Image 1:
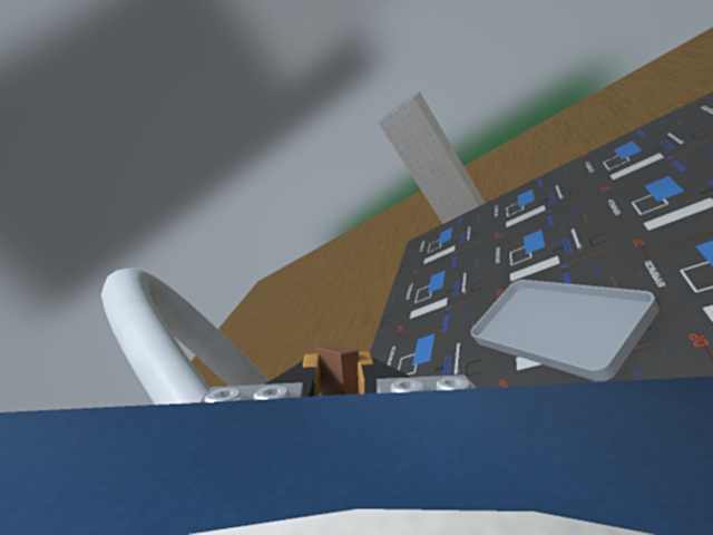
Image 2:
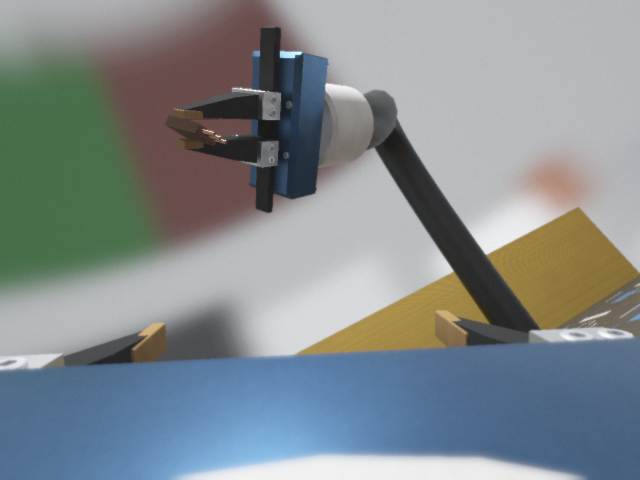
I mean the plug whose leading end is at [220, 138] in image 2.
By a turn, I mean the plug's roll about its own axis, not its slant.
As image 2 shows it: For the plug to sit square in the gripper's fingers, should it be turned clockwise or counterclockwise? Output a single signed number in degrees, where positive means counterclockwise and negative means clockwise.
29
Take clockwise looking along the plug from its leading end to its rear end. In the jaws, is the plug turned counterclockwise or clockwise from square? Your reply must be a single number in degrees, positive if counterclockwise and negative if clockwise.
-29
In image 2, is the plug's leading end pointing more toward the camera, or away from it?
Toward
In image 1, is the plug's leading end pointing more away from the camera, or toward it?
Away
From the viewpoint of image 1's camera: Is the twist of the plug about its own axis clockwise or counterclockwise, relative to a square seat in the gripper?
Counterclockwise
